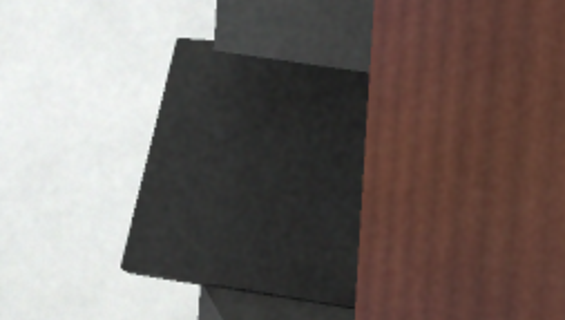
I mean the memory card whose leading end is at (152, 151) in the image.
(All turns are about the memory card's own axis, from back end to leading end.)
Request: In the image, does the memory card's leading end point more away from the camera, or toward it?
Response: Away

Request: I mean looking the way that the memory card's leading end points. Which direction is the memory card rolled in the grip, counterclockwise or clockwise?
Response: Clockwise

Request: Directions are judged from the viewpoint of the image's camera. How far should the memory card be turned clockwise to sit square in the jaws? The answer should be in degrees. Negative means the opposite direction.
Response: -24
